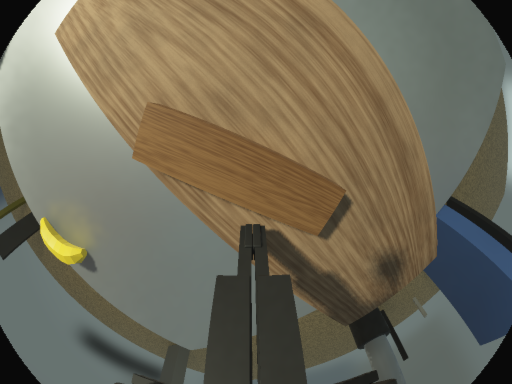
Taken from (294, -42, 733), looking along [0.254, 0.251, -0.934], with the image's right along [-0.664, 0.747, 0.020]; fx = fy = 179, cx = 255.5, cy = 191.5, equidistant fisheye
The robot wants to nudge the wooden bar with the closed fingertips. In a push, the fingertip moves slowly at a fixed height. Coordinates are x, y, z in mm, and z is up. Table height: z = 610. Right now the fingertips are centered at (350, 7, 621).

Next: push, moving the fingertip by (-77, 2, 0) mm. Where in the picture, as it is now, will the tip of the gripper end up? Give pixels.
(330, 157)

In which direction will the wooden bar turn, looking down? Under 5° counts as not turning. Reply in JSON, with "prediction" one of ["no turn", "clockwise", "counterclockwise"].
{"prediction": "counterclockwise"}
